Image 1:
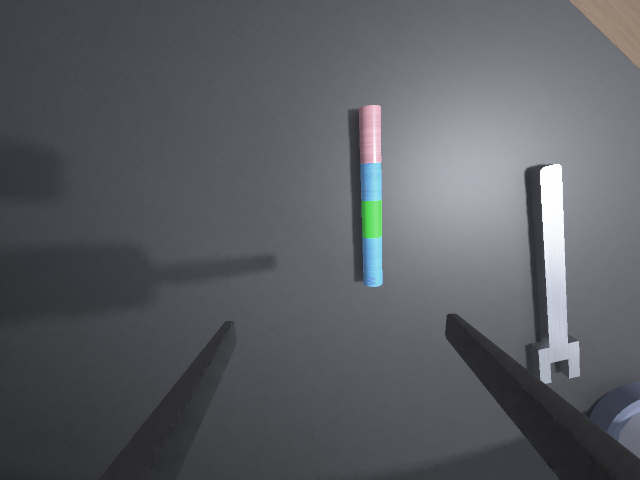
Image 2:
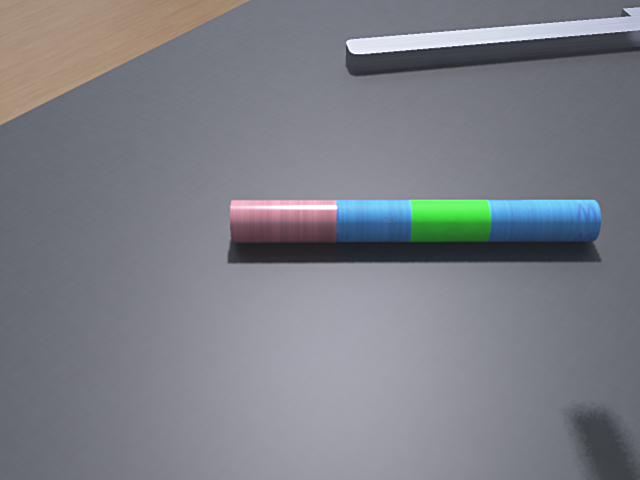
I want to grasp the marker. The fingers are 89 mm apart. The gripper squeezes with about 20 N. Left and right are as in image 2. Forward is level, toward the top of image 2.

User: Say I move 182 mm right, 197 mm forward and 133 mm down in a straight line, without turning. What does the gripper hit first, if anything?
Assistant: The table
